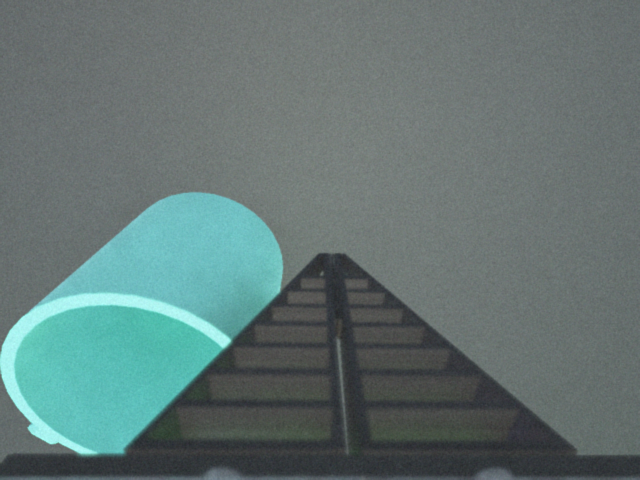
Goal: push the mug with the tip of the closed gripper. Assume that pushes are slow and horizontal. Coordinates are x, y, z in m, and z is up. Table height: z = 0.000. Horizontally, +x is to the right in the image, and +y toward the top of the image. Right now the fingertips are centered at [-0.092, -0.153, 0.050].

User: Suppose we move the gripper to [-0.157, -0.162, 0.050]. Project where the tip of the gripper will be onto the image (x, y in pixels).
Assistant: [135, 285]

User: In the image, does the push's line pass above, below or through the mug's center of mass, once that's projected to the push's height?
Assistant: Above it

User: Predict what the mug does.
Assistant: It slides, and turns counterclockwise by about 40° (seen from above).

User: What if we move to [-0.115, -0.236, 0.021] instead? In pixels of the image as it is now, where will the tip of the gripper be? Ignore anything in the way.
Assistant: [280, 373]

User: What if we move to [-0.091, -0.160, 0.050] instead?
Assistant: [331, 278]
